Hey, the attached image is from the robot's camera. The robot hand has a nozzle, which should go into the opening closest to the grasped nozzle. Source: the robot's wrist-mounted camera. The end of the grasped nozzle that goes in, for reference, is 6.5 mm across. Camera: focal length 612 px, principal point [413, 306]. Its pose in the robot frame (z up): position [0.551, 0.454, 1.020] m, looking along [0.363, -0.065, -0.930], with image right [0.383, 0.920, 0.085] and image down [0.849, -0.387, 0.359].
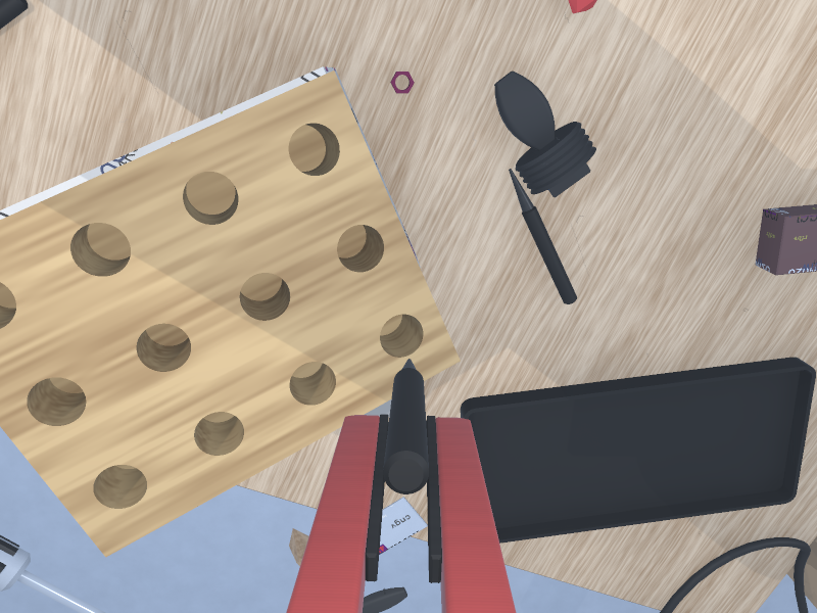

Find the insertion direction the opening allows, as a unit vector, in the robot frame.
[0.00, -0.24, -0.97]
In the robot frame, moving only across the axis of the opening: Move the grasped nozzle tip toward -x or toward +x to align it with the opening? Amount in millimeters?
-x, 6 mm
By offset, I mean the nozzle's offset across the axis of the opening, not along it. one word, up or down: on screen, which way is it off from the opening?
down
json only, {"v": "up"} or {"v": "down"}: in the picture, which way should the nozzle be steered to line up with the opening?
{"v": "up"}
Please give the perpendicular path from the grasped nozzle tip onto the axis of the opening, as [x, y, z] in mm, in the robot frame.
[-5.5, 1.9, -0.5]
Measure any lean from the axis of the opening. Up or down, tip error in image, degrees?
Down 7°
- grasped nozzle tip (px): [409, 360]
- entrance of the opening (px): [401, 336]
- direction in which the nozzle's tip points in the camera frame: [0.00, -0.15, 0.99]
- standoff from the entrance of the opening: 7 mm
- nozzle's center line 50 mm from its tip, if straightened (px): [475, 435]
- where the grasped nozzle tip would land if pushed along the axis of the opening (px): [403, 353]
